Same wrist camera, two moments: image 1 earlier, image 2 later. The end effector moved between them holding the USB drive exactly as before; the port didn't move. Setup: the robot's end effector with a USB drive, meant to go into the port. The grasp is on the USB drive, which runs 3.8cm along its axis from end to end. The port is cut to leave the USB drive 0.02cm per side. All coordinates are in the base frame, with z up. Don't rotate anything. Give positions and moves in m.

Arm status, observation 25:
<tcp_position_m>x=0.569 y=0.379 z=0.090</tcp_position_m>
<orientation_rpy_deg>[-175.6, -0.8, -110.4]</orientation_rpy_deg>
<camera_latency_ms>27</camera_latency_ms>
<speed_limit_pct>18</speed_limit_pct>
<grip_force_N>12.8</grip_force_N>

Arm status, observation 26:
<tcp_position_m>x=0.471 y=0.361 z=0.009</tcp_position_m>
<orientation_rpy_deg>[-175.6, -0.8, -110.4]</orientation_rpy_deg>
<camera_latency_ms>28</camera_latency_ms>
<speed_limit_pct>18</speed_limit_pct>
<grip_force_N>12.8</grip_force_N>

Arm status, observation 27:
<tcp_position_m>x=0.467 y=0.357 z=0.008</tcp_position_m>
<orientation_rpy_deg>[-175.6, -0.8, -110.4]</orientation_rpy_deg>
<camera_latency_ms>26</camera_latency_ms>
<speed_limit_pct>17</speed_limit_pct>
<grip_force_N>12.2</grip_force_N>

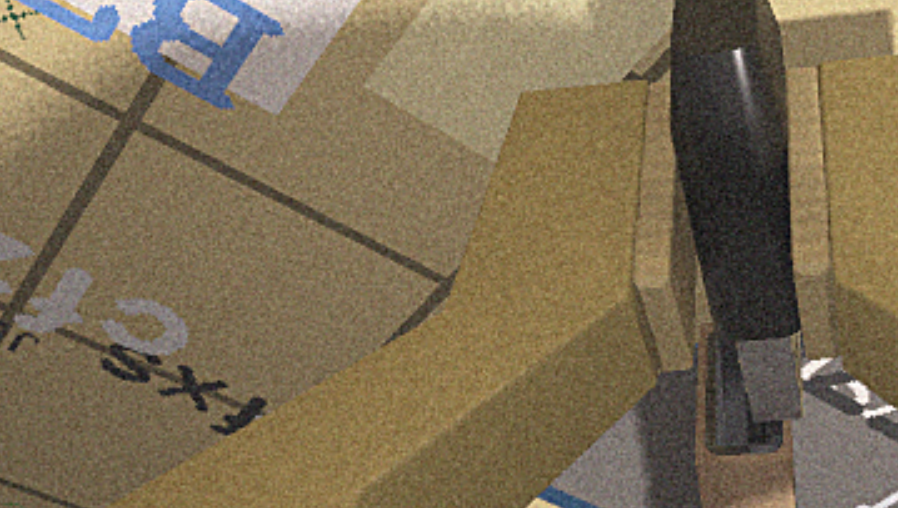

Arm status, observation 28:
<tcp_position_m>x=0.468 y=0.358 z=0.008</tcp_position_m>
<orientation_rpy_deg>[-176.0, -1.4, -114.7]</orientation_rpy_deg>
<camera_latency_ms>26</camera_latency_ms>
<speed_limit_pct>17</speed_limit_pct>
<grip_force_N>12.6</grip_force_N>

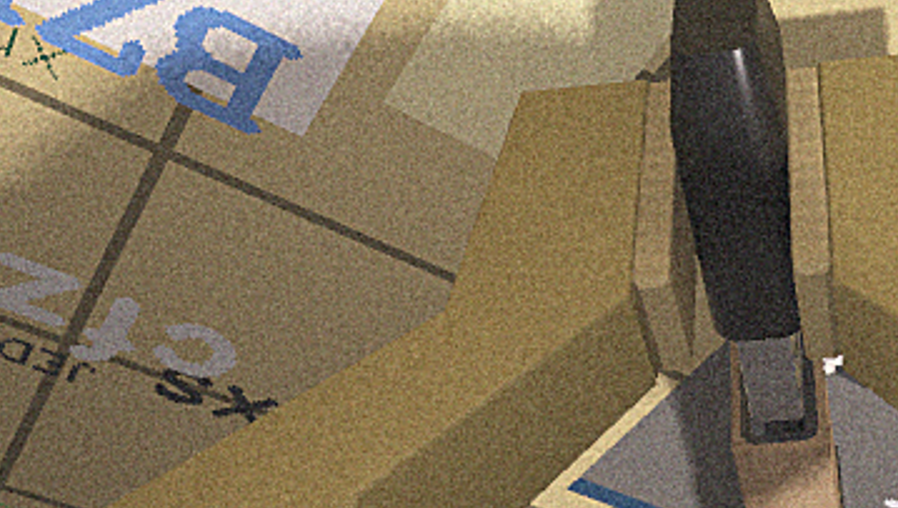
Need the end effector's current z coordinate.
0.008 m
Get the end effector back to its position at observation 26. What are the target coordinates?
x=0.471 y=0.361 z=0.009
